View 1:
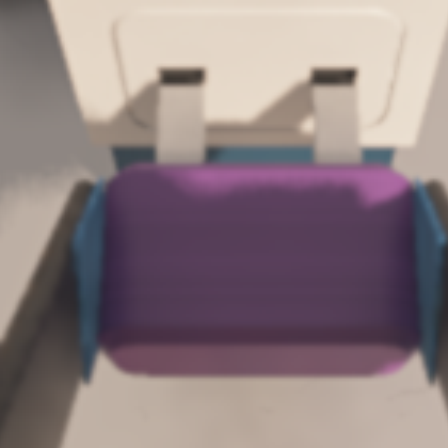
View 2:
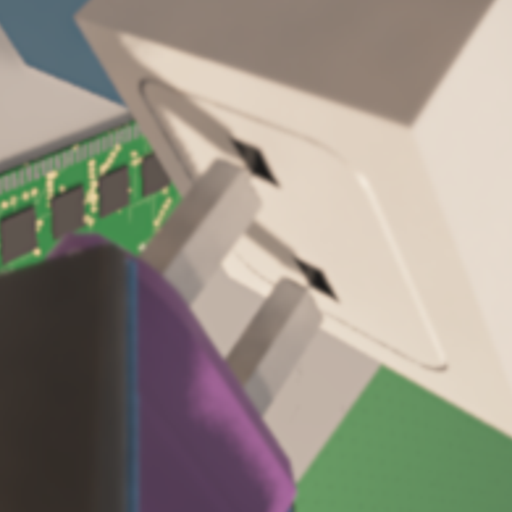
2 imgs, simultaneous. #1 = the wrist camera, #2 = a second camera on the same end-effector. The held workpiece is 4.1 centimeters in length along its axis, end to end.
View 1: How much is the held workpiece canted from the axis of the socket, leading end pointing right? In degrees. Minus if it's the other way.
0
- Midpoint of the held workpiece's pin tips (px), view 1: (258, 90)
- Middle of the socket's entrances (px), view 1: (257, 76)
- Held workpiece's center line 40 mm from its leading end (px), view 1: (259, 355)
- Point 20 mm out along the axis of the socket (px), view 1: (258, 199)
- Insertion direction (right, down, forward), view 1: [0.00, -0.92, 0.39]
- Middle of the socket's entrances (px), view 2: (287, 223)
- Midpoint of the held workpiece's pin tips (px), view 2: (274, 239)
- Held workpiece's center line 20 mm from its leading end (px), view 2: (167, 392)
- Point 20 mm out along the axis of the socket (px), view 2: (182, 373)
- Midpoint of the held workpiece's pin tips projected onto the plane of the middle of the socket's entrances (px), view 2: (286, 223)
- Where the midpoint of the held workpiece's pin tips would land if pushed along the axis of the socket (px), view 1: (258, 76)
